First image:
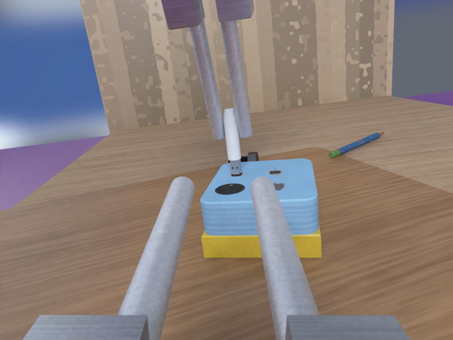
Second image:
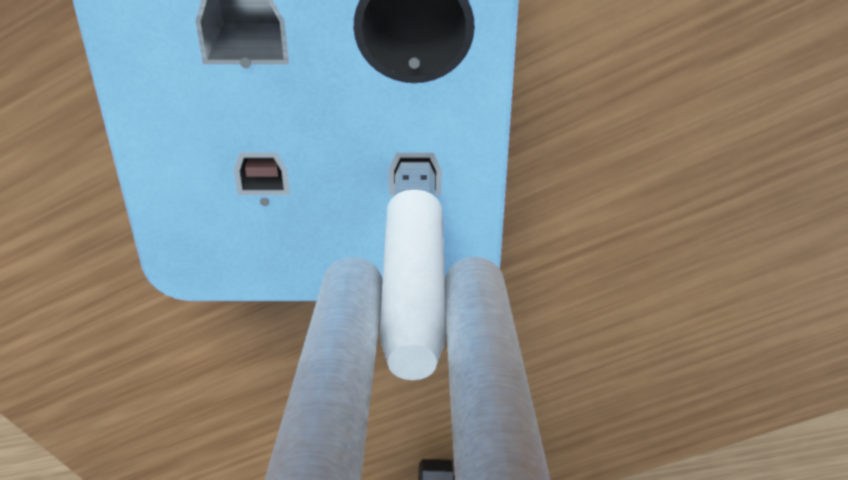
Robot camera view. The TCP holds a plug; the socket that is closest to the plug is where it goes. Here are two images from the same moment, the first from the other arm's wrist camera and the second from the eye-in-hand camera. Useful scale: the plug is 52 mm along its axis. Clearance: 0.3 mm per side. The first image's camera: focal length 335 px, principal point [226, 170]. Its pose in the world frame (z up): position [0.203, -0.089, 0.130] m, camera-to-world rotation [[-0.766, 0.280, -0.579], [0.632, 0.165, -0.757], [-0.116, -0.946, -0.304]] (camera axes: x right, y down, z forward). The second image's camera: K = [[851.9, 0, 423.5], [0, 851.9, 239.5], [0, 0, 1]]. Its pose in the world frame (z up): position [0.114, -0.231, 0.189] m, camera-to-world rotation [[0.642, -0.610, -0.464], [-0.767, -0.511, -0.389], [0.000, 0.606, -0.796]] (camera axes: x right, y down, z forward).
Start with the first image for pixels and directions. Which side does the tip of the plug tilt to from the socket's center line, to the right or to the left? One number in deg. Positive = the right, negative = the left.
0
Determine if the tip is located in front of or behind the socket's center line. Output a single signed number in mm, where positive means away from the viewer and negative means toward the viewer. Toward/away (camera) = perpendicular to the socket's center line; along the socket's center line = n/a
0.1
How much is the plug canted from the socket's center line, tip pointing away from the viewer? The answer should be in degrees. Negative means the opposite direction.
0
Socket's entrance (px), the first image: [236, 174]
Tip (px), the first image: [236, 173]
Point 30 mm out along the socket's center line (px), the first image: [232, 138]
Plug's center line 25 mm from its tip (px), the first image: [232, 143]
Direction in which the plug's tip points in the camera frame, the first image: [0.12, 0.95, 0.30]
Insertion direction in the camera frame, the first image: [0.12, 0.95, 0.30]
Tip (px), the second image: [415, 177]
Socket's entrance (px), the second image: [415, 173]
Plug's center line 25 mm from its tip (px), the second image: [413, 254]
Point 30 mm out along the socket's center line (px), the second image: [413, 267]
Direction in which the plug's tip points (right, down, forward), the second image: [0.00, -0.61, 0.80]
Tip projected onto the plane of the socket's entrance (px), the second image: [415, 174]
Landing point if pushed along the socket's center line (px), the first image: [236, 174]
